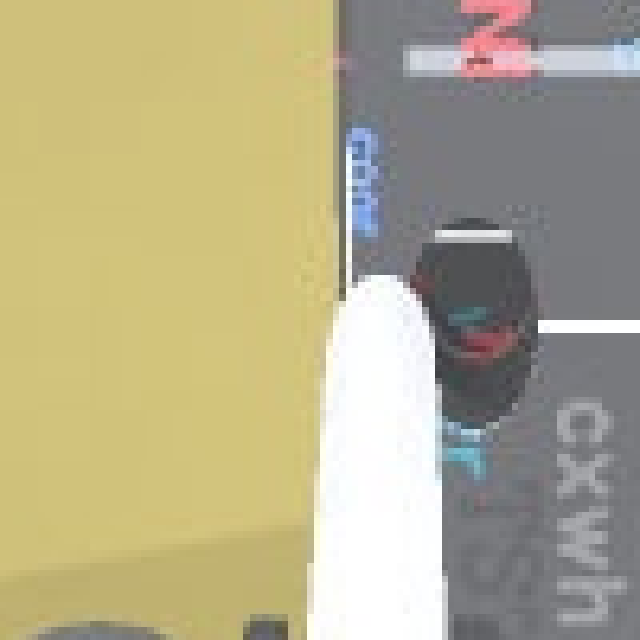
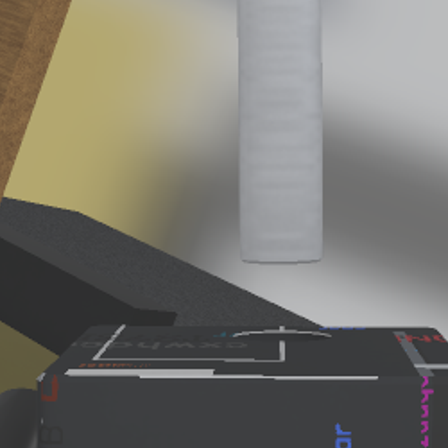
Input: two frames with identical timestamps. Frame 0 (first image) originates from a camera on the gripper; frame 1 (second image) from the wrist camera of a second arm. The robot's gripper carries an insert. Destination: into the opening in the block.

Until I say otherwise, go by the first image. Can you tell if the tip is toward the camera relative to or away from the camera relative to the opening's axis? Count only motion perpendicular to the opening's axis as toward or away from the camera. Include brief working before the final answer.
The first image: tip at [381, 370], opening at [472, 324]
The second image: tip at [281, 261], opening at [282, 336]
Let g be the gap along the axis, d the offset away from the first image's camera, and s the offset to the right in the first image
s ≈ -4.6 mm
In the first image it looks 2.8 mm out along the axis: 0.26 g + 0.96 d + 0.04 s = 2.8
In the second image it looks 9.5 mm out along the axis: 0.98 g + 0.02 d - 0.18 s = 9.5
Solving: g = 8.8 mm, d = 0.7 mm
=> away
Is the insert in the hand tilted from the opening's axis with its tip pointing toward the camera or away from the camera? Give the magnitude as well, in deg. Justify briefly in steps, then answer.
Tip at [381, 370]
30 mm back along its center line: [377, 562]
If it were straight, that would be at [351, 553]
The difference has a component of 6.3 px away from the camera
At about 21.36 px/mm, that's 6.3 / 21.36 = 0.3 mm
Its rear end leans asin(0.3 / 30) = 1° that way, so its tip points toward the camera
=> 1 degree toward
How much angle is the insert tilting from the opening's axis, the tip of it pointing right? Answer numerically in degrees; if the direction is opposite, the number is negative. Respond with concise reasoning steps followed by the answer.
Tip at [381, 370]
30 mm back along its center line: [377, 562]
If it were straight, that would be at [351, 553]
The difference has a component of 26.7 px right
At about 22.17 px/mm, that's 26.7 / 22.17 = 1.2 mm
Its rear end leans asin(1.2 / 30) = 2° that way, so its tip points left
=> -2
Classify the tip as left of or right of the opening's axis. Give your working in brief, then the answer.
Tip at [381, 370], opening at [472, 324]
Gap along the axis ≈ 8.8 mm
Pushed straight in, it lands at [388, 326]
Its miss has a component of 83.7 px left
Scale that way ≈ 18.03 px/mm
Offset = 83.7 / 18.03 = 4.6 mm
=> left
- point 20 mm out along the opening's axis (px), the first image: [464, 429]
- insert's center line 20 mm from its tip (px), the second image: [280, 106]
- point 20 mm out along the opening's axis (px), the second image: [283, 175]
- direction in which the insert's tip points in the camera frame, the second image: [0.01, 1.00, 0.05]
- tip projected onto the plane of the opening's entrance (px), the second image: [281, 329]
